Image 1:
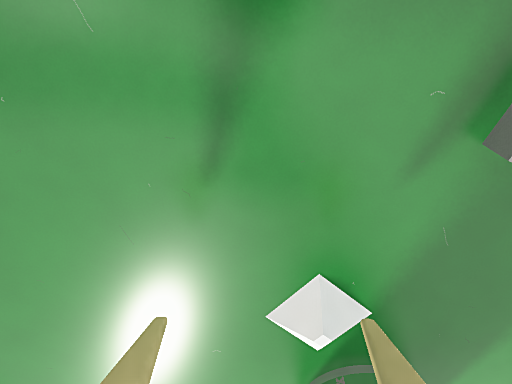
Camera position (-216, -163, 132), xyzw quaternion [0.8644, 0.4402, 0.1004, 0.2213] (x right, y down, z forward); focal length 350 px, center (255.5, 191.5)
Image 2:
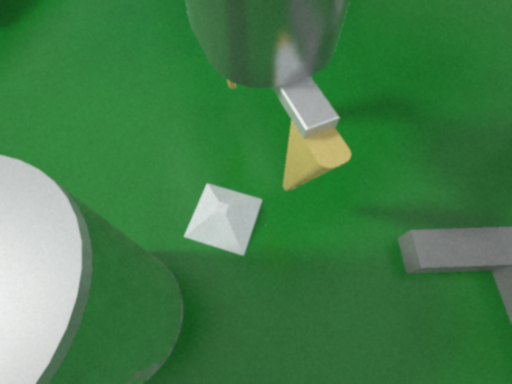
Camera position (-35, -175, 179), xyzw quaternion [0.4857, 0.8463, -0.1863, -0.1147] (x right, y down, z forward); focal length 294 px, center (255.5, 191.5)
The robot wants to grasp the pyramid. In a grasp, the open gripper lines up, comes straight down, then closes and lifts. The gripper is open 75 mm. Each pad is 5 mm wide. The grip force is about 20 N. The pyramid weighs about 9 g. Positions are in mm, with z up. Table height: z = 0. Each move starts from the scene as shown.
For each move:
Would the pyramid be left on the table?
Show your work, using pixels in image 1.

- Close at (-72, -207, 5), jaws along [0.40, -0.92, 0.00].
Open fingertips: (317, 362) and (410, 272)
Their height above the table: 5 mm
Way in: clear.
The fingers overlap it by 2 mm from their tips.
They meet a corner or a slope.
That's too steep for friction to hold.
Answer: Yes.

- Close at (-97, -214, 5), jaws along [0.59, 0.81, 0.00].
Open fingertips: (244, 297) and (398, 298)
Their height above the table: 5 mm
Way in: clear.
The fingers overlap it by 4 mm from their tips.
They meet a corner or a slope.
That's too steep for friction to hold.
Answer: Yes.
